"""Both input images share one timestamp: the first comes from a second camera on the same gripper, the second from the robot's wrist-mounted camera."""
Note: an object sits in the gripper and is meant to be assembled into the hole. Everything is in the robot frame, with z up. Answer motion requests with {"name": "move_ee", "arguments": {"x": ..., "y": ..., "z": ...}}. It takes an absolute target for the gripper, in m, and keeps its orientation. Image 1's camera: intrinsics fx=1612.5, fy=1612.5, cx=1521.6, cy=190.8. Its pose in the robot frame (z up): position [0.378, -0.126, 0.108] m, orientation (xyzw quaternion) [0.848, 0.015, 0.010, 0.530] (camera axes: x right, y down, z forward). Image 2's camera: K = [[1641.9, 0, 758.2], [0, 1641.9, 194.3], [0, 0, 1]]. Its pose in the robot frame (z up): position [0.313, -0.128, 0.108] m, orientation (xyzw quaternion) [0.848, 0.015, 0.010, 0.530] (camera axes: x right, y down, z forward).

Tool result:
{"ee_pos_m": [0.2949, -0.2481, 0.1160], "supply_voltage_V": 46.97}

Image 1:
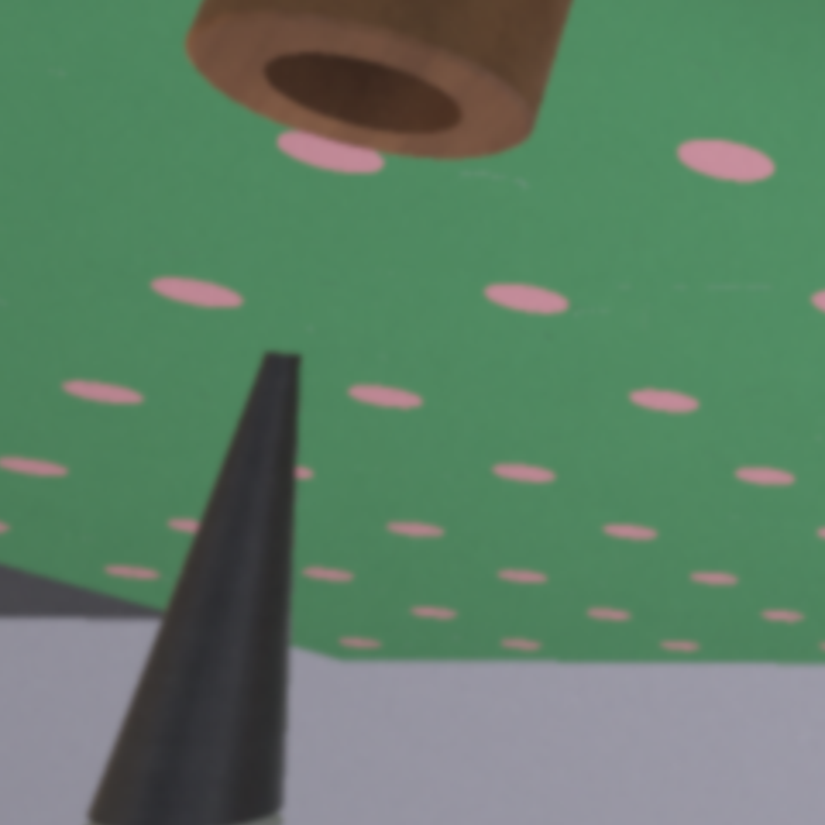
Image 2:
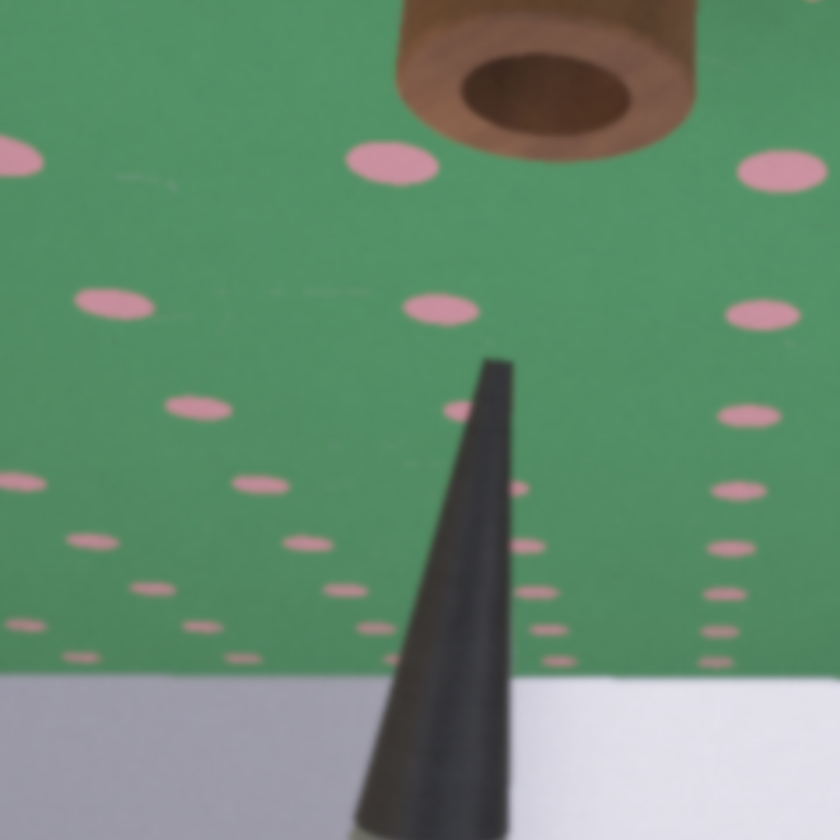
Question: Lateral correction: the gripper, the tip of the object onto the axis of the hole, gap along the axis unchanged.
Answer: {"name": "move_ee", "arguments": {"x": 0.2973, "y": -0.2441, "z": 0.1160}}
